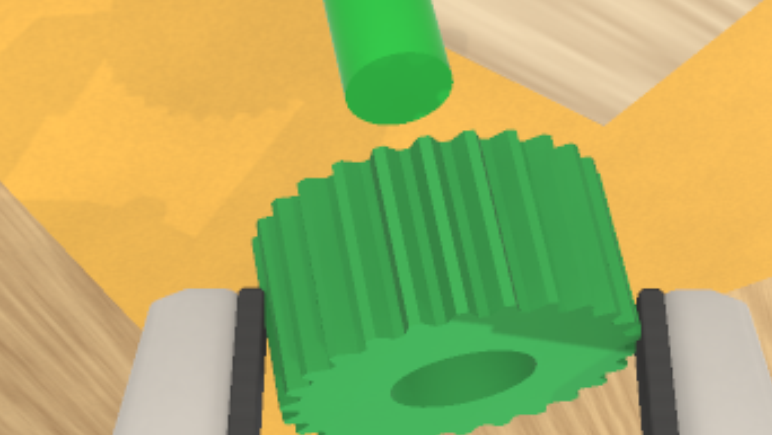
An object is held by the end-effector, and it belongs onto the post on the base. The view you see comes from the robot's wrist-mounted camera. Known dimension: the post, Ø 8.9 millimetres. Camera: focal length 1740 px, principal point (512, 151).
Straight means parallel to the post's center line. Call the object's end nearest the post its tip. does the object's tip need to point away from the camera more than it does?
yes

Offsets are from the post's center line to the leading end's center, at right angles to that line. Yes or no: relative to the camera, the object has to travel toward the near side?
Yes

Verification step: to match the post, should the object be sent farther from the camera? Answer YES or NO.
NO
